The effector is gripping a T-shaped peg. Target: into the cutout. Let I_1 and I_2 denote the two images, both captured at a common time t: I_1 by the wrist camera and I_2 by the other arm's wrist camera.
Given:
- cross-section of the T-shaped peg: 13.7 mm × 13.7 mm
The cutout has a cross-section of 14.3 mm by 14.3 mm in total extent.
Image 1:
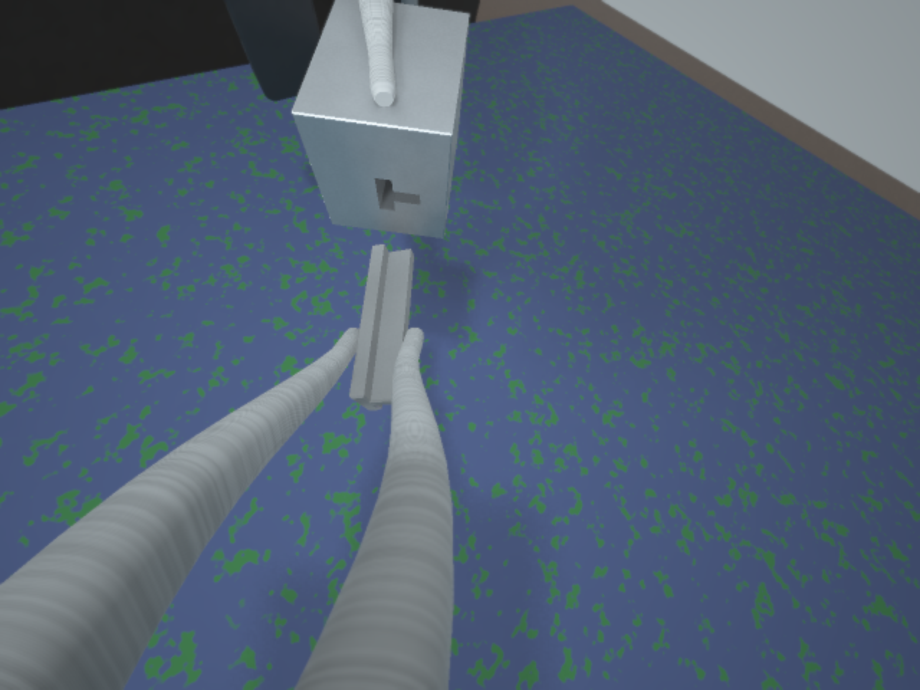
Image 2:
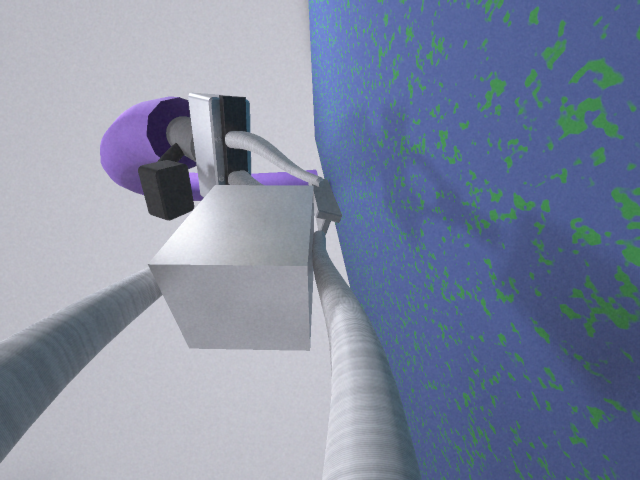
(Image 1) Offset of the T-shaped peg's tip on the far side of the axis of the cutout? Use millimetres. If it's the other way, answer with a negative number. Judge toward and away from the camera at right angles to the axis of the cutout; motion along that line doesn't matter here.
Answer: 26
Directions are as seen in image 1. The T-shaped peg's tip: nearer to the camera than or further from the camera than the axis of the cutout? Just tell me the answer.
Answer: Further
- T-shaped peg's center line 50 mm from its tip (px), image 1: (382, 372)
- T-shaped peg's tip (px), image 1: (396, 253)
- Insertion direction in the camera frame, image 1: [0.10, -0.92, 0.39]
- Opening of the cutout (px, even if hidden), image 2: (276, 232)
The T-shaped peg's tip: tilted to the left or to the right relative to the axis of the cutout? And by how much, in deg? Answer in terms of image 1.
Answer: Left, 3°
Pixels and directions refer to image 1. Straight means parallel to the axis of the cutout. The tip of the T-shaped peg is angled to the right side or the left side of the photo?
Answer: It is angled to the left side.
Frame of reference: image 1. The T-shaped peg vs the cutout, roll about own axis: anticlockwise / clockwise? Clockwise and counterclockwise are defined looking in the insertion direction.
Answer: Anticlockwise
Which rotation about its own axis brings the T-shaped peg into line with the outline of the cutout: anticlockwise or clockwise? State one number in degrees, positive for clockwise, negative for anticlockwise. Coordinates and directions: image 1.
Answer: 18
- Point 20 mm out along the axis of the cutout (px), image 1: (388, 247)
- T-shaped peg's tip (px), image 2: (326, 224)
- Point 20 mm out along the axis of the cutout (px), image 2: (281, 212)
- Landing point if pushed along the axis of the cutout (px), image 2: (326, 229)
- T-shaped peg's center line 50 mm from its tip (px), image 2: (317, 190)
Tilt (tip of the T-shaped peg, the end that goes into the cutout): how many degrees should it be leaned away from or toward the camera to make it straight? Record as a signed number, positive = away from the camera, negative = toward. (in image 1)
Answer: -7°
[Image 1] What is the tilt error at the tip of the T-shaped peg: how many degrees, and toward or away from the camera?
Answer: 7° away from the camera
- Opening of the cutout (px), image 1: (398, 197)
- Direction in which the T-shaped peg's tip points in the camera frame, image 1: [0.01, -0.87, 0.49]
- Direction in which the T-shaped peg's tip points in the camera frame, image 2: [0.09, 0.48, -0.87]
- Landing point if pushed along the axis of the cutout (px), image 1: (398, 243)
